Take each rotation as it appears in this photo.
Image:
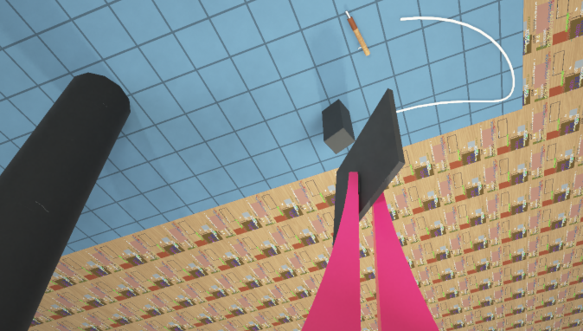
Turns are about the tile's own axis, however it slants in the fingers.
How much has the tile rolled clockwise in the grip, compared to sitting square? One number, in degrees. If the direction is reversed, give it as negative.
23
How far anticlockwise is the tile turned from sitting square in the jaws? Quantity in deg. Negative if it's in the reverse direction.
-23
